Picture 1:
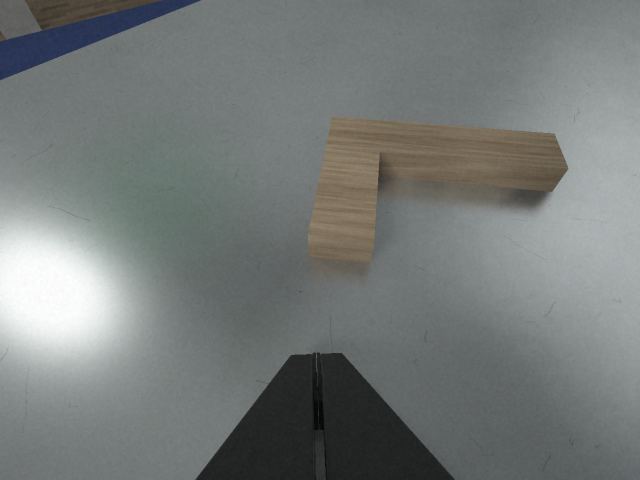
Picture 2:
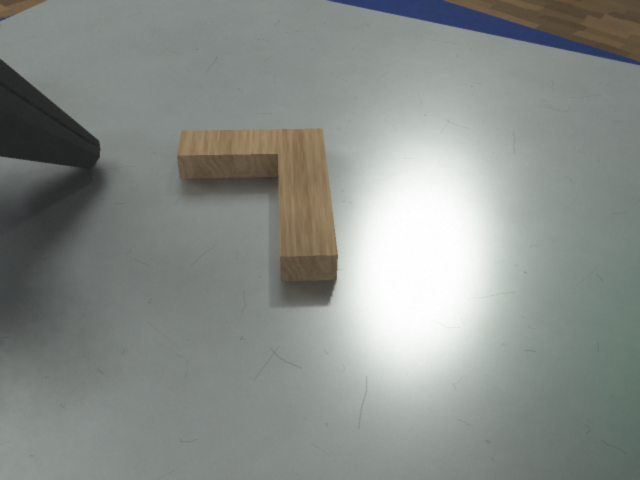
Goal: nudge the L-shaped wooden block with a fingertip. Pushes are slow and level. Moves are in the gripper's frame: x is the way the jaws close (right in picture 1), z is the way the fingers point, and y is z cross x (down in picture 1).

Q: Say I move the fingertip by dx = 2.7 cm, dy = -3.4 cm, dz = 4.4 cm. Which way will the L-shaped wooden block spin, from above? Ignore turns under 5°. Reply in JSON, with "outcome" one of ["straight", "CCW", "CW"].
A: {"outcome": "straight"}
